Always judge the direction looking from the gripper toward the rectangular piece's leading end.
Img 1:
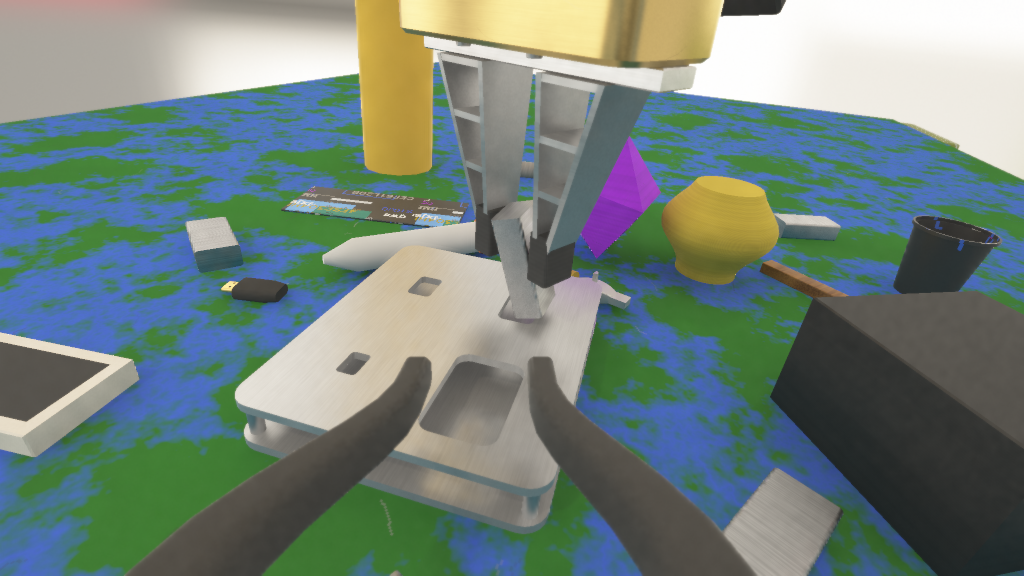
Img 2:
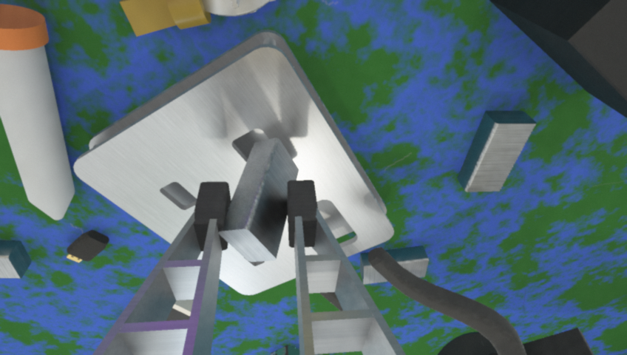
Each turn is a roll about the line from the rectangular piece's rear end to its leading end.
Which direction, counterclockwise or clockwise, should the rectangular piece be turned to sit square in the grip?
Clockwise

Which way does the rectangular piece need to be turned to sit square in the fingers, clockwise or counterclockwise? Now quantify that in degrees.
Clockwise, 27.8 deg
